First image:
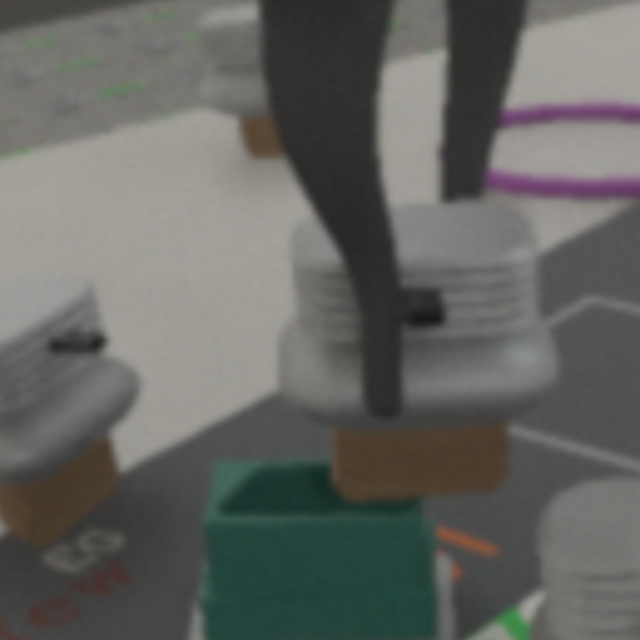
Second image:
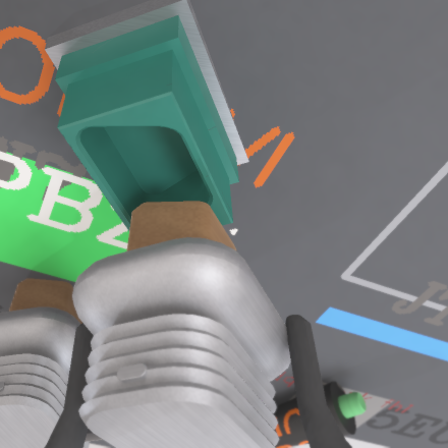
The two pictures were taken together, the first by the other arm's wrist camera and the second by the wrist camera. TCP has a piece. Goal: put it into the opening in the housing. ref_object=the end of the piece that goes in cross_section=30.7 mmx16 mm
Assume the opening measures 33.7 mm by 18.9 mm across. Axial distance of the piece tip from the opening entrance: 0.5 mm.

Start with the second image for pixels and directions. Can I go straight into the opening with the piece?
No. Swing the piece's tail end 3 deg right, pivoting on its leading end. Twist it 4 deg clockwise, as seen from its tail end. Shift the piece 0.0089 m left and 0.0160 m to the near side. Then guide it straight in.
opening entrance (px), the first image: (317, 487)
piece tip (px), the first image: (418, 476)
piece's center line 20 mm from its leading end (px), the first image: (416, 376)
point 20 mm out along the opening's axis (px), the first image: (310, 384)
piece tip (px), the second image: (193, 233)
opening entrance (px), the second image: (153, 180)
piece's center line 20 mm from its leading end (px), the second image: (190, 309)
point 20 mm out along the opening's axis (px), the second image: (149, 257)
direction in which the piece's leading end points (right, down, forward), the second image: [0.03, -0.73, 0.69]
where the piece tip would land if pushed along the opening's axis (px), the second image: (193, 231)
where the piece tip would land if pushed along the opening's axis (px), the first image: (418, 479)
